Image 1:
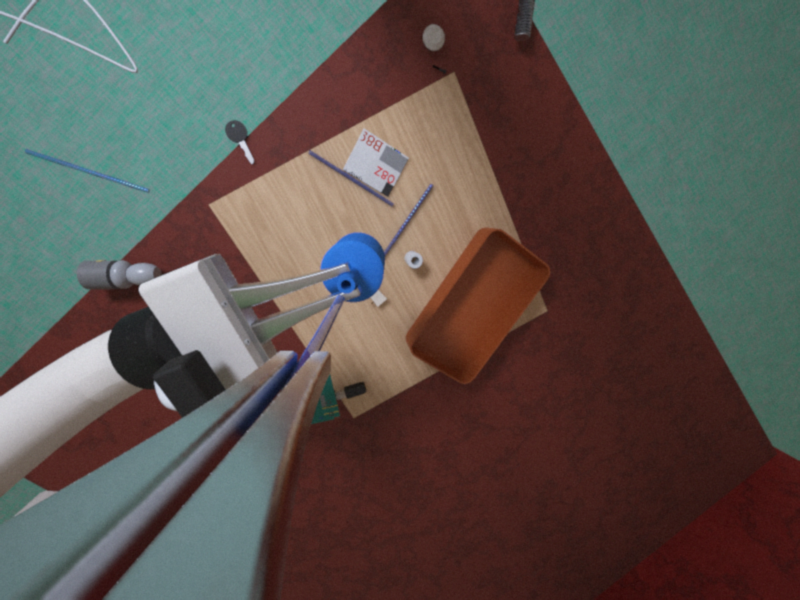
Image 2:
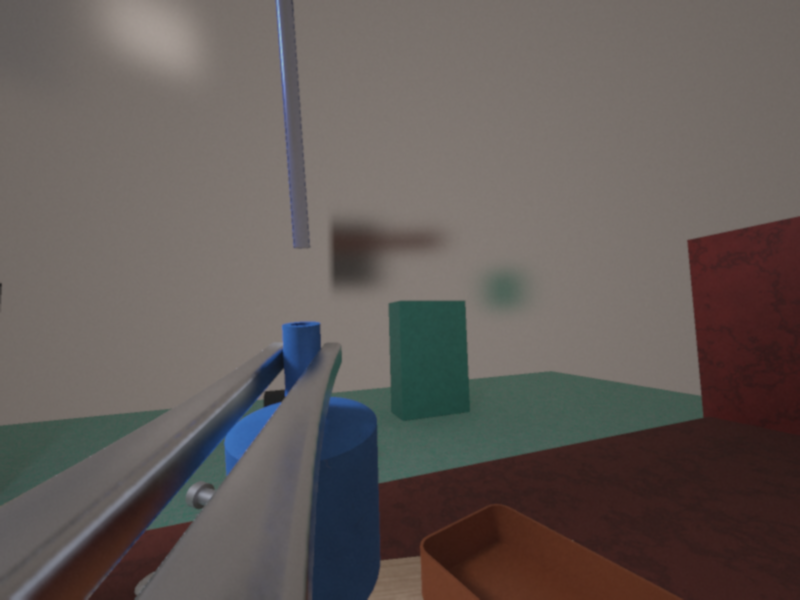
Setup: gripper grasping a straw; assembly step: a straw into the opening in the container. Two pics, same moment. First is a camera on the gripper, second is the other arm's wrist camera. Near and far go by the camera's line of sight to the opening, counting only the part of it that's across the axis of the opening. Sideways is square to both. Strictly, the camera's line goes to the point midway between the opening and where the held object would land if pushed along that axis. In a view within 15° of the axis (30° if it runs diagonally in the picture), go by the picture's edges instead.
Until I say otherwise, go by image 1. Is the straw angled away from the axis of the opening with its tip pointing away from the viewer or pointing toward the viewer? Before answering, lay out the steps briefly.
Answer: If it were straight, the straw would be seen about 21° from end-on
It's seen about 18° from end-on
Its rear end leans 21 - 18 = 3° toward the viewer, so its tip points away from the viewer
Answer: Away
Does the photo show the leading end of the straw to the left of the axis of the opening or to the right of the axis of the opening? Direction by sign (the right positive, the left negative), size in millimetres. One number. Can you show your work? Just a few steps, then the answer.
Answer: Tip at [340, 298], opening at [345, 285]
Gap along the axis ≈ 26.6 mm
Pushed straight in, it lands at [346, 287]
Its miss has a component of 1.0 px to the right
Scale that way ≈ 1.42 px/mm
Offset = 1.0 / 1.42 = 0.7 mm
Answer: 0.7
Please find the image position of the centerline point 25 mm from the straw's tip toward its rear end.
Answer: [334, 310]
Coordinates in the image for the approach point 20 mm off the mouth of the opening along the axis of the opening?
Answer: [341, 293]
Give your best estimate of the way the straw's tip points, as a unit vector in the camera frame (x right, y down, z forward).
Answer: [-0.03, -0.28, 0.96]
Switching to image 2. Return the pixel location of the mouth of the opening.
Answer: [301, 324]
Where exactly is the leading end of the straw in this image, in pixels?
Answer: [301, 247]
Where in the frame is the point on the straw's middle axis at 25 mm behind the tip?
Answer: [296, 173]
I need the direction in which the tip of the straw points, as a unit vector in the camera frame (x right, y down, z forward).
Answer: [0.06, 1.00, 0.05]
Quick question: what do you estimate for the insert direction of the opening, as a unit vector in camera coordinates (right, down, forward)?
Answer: [0.02, 1.00, 0.08]
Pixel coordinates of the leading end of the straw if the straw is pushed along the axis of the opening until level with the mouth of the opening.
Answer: [305, 324]
